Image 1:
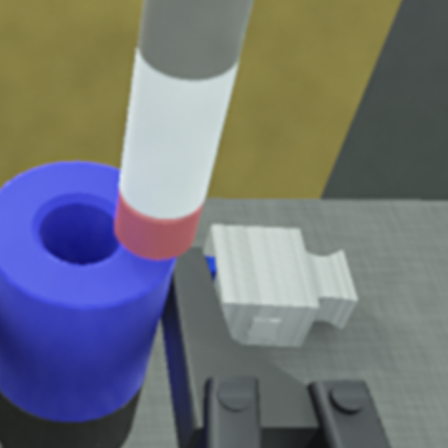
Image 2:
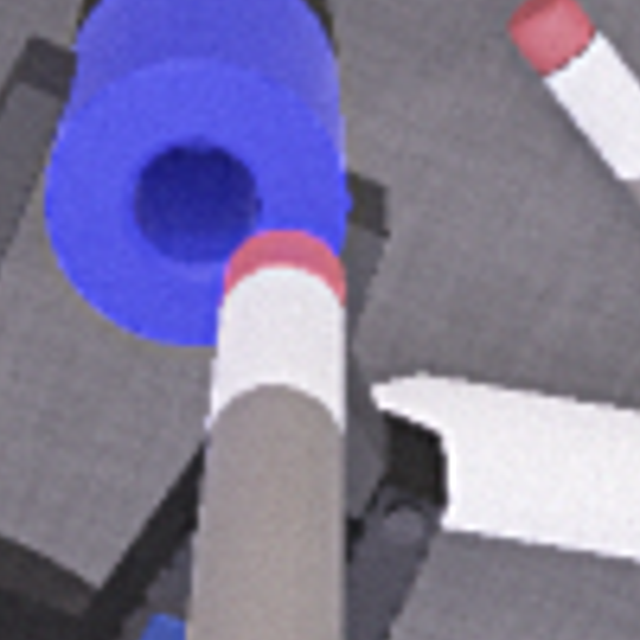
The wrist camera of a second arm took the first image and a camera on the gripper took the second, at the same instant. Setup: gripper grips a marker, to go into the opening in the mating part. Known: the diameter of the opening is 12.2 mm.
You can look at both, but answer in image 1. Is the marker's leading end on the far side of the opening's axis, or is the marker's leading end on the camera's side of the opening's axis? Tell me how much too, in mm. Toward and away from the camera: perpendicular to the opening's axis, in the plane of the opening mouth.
Camera's side, 0.3 mm
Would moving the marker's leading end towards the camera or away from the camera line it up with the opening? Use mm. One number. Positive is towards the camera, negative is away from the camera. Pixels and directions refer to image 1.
-0.3
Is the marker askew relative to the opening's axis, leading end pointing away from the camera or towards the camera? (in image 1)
Away
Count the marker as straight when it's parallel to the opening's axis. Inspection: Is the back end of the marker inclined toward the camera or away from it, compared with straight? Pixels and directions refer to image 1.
The back end is inclined 2° toward the camera.
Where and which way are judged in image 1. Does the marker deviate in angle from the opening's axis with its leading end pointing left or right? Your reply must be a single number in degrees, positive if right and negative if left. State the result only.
1
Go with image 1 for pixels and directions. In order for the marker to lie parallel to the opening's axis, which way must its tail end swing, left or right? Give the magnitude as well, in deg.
Right, 1 degree
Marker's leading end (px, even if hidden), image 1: (153, 233)
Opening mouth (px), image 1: (80, 228)
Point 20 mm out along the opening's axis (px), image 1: (92, 123)
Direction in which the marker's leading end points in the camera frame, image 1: [0.02, 0.61, 0.79]
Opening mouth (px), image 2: (196, 209)
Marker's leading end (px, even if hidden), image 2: (284, 280)
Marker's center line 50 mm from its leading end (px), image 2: (268, 555)
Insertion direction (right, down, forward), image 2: [0.00, -0.56, 0.83]
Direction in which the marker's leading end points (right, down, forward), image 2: [0.03, -0.57, 0.82]
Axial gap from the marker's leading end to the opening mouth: 1.9 mm
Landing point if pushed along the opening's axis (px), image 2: (284, 272)
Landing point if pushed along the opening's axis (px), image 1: (152, 241)
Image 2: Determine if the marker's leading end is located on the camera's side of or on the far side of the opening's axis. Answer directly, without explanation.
Far side
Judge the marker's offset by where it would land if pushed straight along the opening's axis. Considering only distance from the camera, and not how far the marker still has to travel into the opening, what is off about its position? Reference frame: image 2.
It is too far from the camera
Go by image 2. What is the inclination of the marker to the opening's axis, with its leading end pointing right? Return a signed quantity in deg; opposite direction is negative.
2
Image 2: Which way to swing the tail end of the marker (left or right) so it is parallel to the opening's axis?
Right
